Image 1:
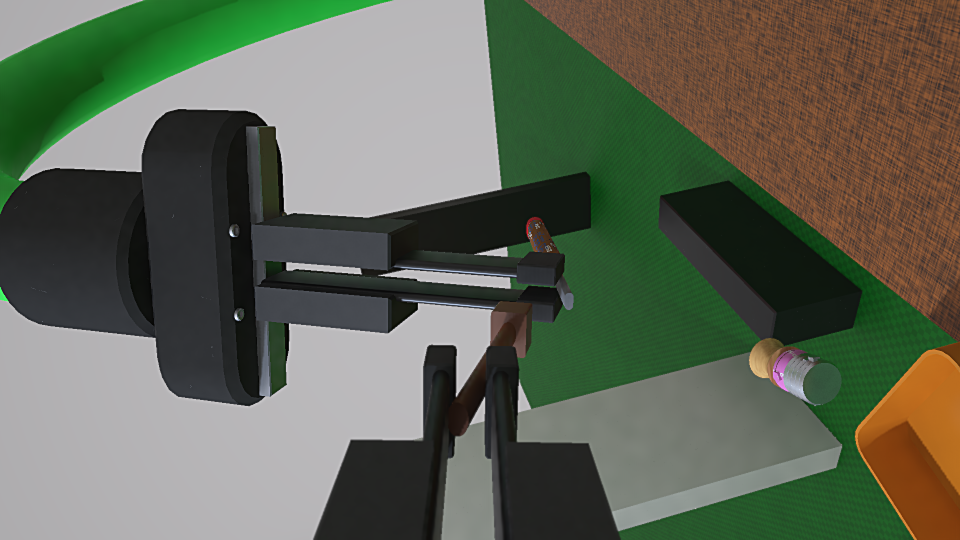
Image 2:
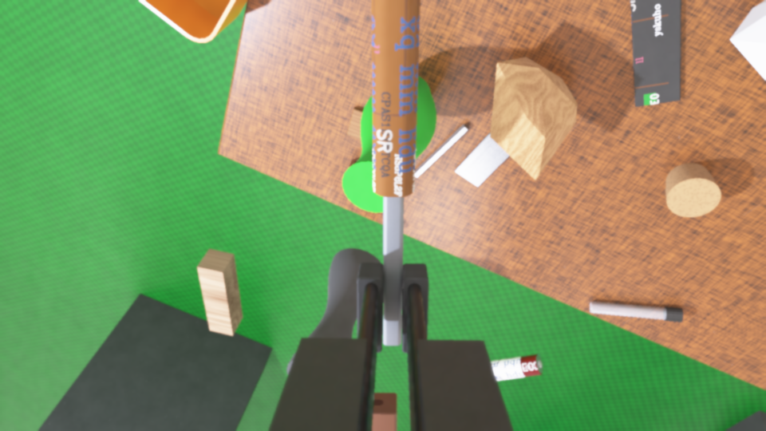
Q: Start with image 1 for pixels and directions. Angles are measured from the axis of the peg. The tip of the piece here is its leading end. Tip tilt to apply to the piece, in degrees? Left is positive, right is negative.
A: +11.4°
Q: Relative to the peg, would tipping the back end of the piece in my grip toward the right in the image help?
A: Yes
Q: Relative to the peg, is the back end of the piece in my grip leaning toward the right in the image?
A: No
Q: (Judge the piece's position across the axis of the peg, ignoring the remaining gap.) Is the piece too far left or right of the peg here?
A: left
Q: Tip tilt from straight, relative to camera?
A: 4.7° away from the camera.
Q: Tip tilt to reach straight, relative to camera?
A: 4.7° toward the camera.
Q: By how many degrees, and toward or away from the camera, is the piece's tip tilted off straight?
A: 4.7 degrees, away from the camera.
